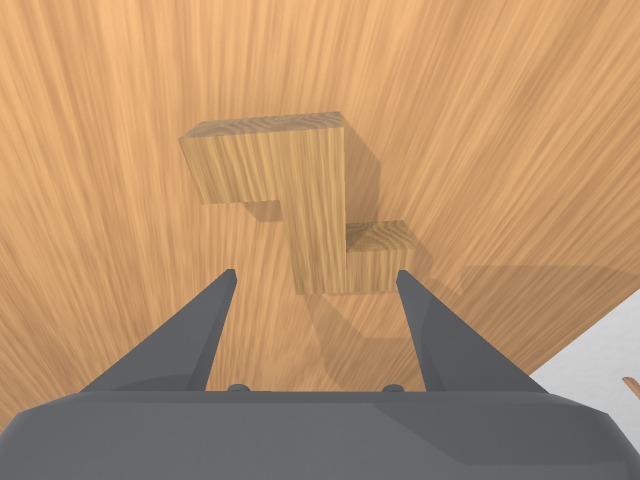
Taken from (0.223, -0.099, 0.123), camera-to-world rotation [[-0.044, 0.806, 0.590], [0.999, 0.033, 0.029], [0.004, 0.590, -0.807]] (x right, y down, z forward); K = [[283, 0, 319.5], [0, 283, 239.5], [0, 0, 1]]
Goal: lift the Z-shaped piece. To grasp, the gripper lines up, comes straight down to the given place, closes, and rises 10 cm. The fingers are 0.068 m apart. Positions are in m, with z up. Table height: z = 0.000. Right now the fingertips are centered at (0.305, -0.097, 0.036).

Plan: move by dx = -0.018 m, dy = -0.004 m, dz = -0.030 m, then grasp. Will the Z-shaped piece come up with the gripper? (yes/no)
yes

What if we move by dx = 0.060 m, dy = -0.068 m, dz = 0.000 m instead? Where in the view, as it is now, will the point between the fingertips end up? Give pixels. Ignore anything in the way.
(187, 352)

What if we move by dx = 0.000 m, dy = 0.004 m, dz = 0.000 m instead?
(325, 275)

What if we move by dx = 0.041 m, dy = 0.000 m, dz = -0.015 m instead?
(314, 311)
